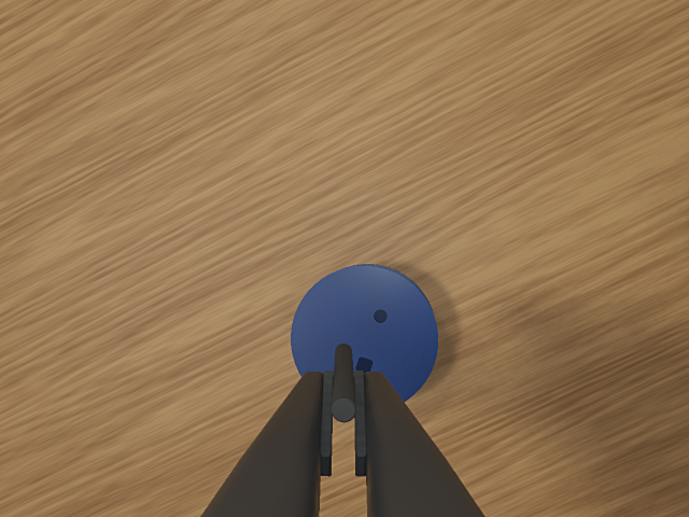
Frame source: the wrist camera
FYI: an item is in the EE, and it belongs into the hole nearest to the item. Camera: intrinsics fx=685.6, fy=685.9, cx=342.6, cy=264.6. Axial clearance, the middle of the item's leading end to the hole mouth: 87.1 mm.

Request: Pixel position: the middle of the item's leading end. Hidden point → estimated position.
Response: (343, 351)

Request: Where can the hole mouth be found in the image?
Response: (380, 316)

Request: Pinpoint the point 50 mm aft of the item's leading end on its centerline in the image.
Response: (343, 406)

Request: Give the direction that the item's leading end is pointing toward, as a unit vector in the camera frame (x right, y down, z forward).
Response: [0.00, -0.07, 1.00]

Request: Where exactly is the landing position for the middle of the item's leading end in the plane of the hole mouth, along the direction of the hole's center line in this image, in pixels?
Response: (366, 315)

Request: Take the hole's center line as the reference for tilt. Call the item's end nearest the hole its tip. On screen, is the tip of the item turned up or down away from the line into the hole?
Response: up

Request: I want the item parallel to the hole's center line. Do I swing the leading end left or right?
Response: right

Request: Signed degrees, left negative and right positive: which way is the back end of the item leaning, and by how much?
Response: +6°

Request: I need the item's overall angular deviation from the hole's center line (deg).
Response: 6°
